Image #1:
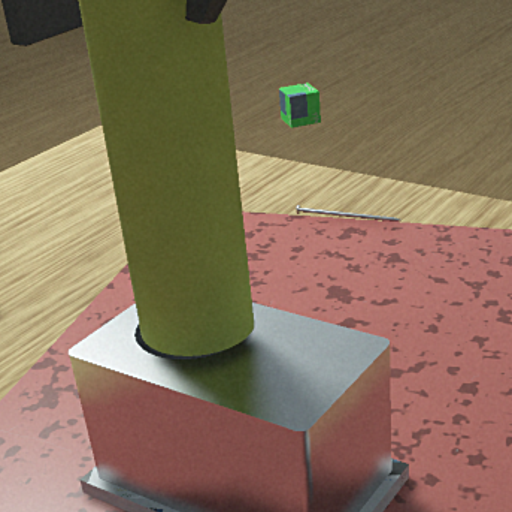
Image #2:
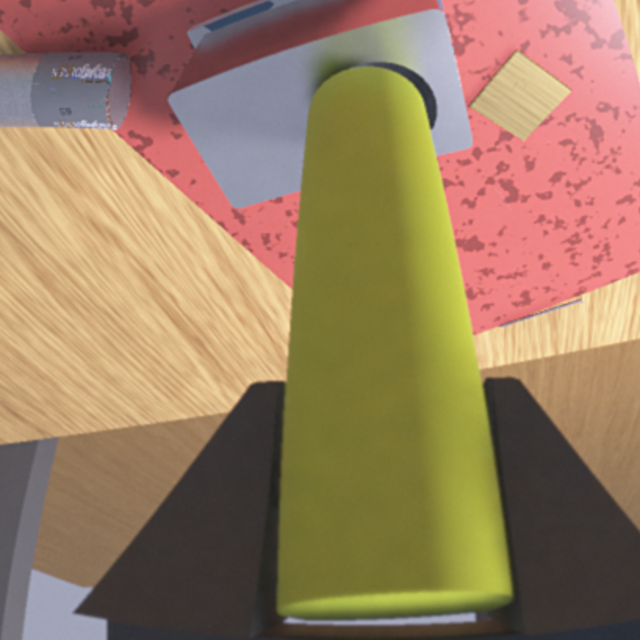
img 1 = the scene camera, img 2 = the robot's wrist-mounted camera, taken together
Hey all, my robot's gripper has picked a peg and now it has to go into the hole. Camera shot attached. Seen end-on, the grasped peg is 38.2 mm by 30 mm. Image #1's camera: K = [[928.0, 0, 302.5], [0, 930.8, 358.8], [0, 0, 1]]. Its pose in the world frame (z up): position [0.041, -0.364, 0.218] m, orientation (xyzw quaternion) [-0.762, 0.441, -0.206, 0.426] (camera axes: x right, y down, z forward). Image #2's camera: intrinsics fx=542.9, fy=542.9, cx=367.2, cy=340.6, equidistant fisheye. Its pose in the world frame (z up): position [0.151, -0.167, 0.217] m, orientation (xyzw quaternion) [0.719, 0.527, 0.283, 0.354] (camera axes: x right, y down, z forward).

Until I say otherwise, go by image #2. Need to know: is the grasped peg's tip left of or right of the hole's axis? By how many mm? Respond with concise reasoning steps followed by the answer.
Tip at x=366, y=118, hole at x=379, y=113
Gap along the axis ≈ 3.0 mm
Pushed straight in, it lands at x=366, y=114
Its miss has a component of 12.7 px left
Scale that way ≈ 3.05 px/mm
Offset = 12.7 / 3.05 = 4.2 mm
Answer: Left, 4.2 mm
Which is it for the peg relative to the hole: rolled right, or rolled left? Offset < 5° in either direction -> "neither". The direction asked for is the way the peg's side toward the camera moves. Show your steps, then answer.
Across its tip, its midline runs from x=308, y=122 to x=425, y=116
Matched to the hole, that would run from x=311, y=134 to x=423, y=104
So it's rolled about 15° right
Answer: Right
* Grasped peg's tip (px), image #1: x=198, y=323
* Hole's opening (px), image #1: x=192, y=327
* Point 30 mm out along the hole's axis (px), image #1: x=180, y=246
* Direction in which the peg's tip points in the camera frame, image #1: [0.06, 0.83, 0.55]
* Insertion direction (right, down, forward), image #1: [0.06, 0.83, 0.55]
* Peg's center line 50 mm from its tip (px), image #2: x=373, y=217
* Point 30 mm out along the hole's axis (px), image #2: x=384, y=165
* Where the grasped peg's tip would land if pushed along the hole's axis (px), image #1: x=200, y=331
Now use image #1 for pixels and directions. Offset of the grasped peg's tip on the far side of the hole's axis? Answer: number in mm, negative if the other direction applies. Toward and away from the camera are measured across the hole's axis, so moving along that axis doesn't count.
-3.5
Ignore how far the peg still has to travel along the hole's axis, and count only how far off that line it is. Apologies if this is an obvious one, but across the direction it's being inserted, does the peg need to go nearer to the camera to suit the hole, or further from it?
further
